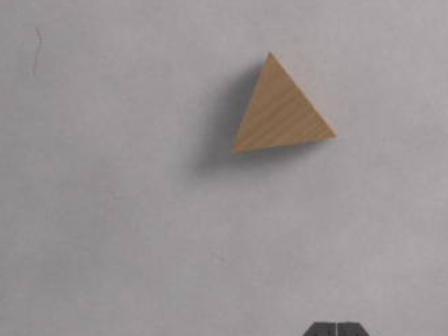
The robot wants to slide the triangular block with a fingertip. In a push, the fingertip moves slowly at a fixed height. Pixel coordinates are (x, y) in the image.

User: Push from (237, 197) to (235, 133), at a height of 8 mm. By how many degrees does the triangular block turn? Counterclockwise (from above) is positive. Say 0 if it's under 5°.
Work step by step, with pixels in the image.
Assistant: In the image, it goes mostly up.
The center of mass is at (280, 114).
The push's line passes left of the center of mass.
Pushing up, left of the center of mass, turns it clockwise.
Answer: -23
